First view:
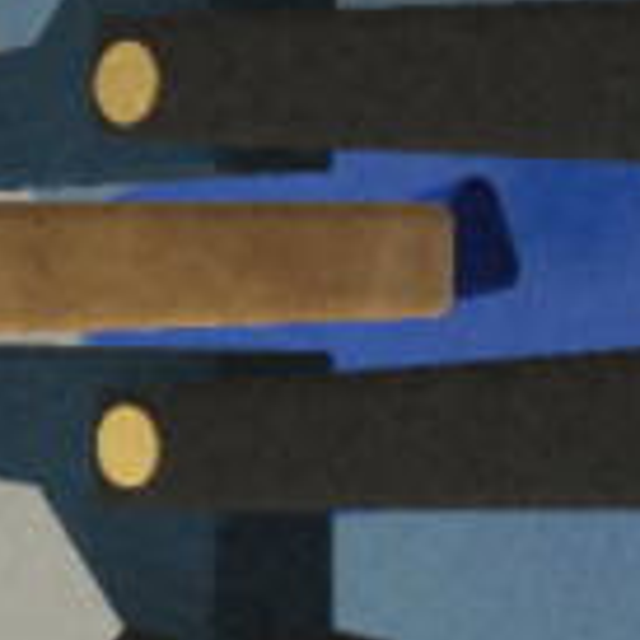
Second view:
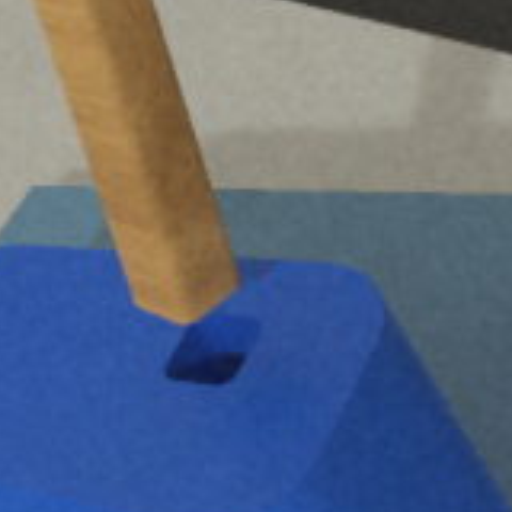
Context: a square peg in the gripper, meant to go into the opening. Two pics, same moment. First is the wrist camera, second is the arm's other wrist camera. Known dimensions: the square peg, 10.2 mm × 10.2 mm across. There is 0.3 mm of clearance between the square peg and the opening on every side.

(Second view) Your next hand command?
Tilt the square peg's rear end 13° left, pivoting on its leading end. Turn it 12° counterclockwise, as seen from its rear end. Shift the square peg 1 mm left and 2 mm away from the camera. Then guide it straight in.

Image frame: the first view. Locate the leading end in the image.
x=403, y=260

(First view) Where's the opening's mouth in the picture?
x=462, y=239

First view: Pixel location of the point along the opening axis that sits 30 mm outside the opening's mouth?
x=220, y=317

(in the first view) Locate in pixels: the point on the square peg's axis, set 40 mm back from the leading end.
x=79, y=266

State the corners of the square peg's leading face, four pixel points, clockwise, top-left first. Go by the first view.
x=356, y=204, x=453, y=200, x=452, y=317, x=356, y=316

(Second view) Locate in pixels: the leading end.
x=187, y=291

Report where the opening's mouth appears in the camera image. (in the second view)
x=212, y=348

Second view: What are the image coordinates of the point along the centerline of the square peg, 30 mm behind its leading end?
x=115, y=69

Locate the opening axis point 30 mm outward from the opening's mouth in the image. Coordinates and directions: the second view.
x=91, y=162

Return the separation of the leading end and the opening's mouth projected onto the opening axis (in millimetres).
10 mm

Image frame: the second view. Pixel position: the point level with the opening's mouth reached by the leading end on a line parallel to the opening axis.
x=226, y=350

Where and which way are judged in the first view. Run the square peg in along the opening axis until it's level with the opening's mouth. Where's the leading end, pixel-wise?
x=479, y=235
